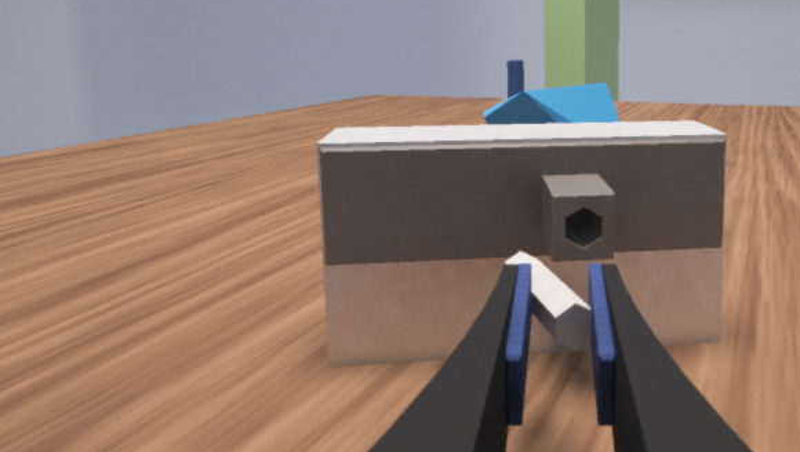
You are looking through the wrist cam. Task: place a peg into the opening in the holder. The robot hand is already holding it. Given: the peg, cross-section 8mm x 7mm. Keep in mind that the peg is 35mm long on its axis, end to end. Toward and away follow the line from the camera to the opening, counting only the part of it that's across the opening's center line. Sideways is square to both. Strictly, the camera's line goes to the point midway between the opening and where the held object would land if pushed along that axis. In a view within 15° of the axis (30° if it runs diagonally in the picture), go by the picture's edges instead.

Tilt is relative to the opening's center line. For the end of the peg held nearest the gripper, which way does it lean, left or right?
right

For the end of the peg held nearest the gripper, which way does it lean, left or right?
right

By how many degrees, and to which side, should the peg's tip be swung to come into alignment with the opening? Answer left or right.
11 degrees, right

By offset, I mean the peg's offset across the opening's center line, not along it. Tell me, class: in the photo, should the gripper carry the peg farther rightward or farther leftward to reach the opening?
It should carry it farther rightward.

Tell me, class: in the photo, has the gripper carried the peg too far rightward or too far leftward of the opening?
It has carried it too far leftward.

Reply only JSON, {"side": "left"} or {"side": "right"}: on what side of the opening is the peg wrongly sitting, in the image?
{"side": "left"}

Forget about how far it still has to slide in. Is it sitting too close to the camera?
No

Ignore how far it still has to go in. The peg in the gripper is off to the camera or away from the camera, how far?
Away from the camera, 1.3 mm.
